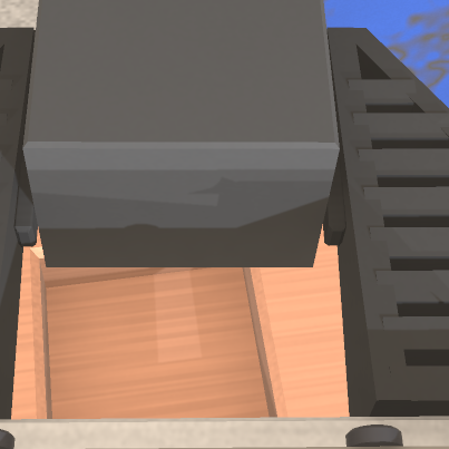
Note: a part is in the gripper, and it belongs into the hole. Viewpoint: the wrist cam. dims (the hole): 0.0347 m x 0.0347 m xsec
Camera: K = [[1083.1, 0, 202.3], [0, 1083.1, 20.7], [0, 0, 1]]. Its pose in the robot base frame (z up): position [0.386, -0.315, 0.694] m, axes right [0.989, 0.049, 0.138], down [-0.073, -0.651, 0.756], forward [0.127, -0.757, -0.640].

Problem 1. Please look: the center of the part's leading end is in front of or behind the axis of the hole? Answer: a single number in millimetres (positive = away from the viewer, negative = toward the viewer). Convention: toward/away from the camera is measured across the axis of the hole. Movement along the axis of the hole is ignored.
7.5
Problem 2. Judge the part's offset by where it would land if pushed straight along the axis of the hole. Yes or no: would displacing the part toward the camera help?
Yes
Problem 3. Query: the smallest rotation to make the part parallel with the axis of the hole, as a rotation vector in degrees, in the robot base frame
[-1, 0, 1]
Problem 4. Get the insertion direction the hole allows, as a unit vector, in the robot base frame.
[0.04, -1.00, 0.00]
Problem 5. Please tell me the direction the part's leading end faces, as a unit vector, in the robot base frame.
[0.03, -1.00, -0.02]
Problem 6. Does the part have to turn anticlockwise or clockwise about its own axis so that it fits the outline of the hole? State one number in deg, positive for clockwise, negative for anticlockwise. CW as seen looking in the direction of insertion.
-7.2
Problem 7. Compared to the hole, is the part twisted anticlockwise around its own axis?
No
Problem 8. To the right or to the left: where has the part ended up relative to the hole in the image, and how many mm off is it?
To the right, 4.9 mm
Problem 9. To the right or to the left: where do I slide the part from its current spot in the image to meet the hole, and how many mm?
To the left, 4.9 mm
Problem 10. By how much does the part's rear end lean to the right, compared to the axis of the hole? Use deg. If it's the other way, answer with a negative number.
0.8
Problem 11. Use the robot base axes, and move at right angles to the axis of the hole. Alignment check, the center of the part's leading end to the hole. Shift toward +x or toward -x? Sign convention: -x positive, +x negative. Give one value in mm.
5.5
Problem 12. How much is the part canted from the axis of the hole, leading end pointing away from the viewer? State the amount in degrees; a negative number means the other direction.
1.3
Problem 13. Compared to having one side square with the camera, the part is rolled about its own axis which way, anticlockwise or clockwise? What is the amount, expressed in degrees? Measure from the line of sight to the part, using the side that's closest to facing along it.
Anticlockwise, 0.6 degrees
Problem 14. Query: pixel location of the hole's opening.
(153, 339)
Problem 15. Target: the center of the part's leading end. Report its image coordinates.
(180, 155)
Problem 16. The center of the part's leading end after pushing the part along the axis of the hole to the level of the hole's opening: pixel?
(182, 294)
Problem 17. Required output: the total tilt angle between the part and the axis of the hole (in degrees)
1.5 degrees
